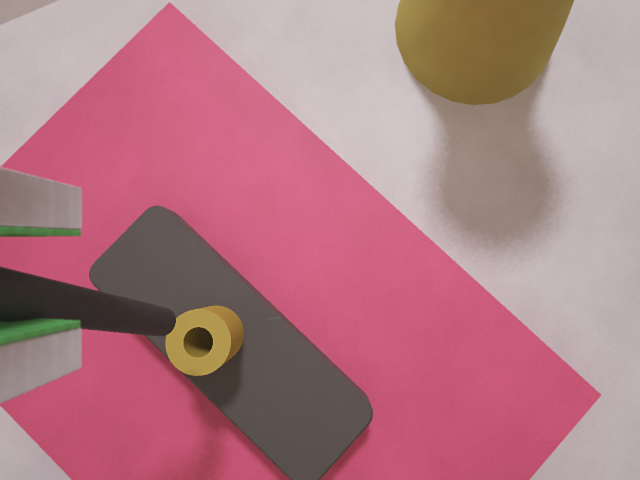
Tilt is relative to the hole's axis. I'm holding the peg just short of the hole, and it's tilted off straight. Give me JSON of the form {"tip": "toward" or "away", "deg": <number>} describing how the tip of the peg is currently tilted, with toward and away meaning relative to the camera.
{"tip": "toward", "deg": 2}
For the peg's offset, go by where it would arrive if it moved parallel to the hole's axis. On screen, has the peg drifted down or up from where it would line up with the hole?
Up
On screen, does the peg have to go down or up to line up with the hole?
Down
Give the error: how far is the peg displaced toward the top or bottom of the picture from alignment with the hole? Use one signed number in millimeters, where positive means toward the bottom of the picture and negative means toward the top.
-8 mm
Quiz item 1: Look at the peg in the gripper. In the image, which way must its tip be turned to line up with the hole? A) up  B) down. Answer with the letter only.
A
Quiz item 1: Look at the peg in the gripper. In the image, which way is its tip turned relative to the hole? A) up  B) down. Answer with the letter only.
B
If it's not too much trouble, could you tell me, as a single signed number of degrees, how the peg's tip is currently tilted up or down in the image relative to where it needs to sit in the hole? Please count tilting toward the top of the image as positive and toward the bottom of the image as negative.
-10°
